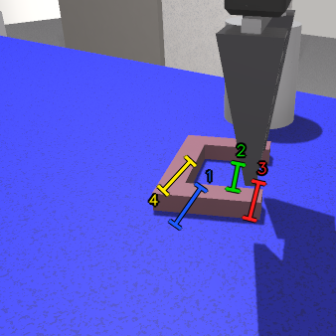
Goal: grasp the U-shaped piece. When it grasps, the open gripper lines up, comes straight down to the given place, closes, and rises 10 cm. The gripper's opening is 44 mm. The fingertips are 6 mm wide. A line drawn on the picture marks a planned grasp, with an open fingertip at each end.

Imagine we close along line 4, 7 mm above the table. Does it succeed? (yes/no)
no
